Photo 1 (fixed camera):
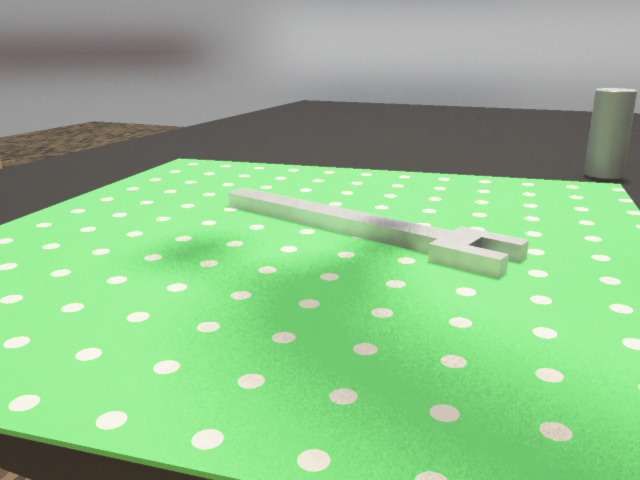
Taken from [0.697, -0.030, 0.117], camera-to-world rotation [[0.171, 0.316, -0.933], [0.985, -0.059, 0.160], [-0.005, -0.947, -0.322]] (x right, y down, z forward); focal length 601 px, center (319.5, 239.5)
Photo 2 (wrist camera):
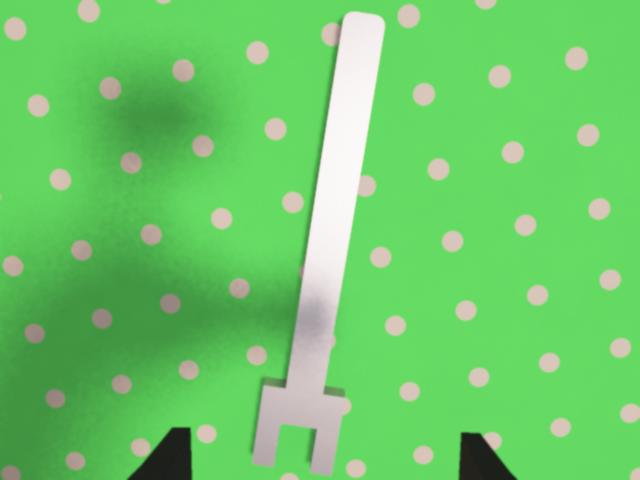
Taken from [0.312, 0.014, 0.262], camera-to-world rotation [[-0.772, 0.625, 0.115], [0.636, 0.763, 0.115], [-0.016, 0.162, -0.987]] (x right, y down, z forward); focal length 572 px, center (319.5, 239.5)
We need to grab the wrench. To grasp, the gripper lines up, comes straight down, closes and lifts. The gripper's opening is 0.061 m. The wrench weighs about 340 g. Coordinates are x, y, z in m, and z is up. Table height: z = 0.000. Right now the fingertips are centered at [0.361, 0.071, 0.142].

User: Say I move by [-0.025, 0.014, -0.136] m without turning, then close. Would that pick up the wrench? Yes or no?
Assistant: No
